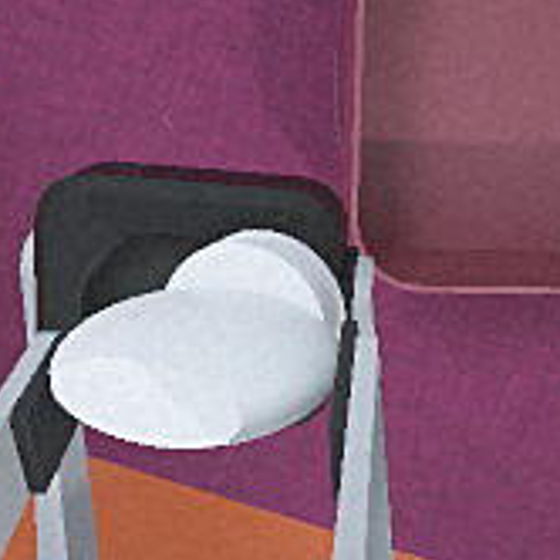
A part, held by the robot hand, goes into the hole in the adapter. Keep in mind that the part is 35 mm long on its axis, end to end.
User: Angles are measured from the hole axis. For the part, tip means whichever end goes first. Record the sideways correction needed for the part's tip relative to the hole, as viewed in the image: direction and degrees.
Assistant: Left, 14°
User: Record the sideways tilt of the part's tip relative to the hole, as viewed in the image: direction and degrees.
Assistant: Right, 14°
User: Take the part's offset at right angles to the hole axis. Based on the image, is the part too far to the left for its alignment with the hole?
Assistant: No
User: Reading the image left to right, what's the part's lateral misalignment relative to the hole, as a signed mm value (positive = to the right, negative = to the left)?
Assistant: +18.0 mm
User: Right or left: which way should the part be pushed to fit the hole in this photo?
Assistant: It should be pushed to the left.
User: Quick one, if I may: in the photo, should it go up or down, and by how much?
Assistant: Down, 4.7 mm
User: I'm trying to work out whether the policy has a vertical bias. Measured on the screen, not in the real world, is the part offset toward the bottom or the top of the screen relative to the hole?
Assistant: Top
